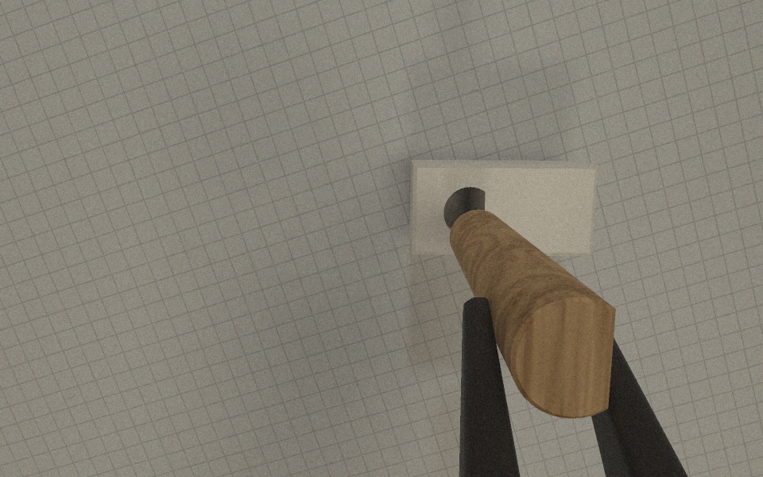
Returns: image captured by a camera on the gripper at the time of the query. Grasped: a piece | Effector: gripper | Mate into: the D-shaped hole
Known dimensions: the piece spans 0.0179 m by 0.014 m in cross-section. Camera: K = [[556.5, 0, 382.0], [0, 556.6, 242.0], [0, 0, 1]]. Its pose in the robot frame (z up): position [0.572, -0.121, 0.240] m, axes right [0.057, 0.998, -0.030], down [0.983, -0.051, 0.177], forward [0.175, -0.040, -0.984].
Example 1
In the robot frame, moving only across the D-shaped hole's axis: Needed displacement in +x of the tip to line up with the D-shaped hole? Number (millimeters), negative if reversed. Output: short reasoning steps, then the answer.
Move right ≈ -0.3 mm, along [0.06, 1.00, 0.00]
Move down in the image ≈ -5.4 mm, along [1.00, -0.06, 0.00]
x: -0.3 × 0.06 + -5.4 × 1.0 = -5.4 mm
So: -5.4

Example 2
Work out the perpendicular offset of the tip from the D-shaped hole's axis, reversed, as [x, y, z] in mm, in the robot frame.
[-5.4, 0.0, 0.0]

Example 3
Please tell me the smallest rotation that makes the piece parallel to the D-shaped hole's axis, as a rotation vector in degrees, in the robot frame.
[0, 0, 0]

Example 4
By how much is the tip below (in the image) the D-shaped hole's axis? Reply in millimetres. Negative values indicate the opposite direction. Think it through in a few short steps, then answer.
Tip at [477, 237], D-shaped hole at [469, 212]
Gap along the axis ≈ 19.2 mm
Pushed straight in, it lands at [469, 228]
Its miss has a component of 15.2 px down in the image
Scale that way ≈ 2.82 px/mm
Offset = 15.2 / 2.82 = 5.4 mm
So: +5.4

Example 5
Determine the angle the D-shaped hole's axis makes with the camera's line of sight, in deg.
10°

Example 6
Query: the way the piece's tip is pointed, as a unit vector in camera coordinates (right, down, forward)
[0.03, -0.18, 0.98]

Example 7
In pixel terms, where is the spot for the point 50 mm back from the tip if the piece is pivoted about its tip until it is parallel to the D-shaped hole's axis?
[507, 273]
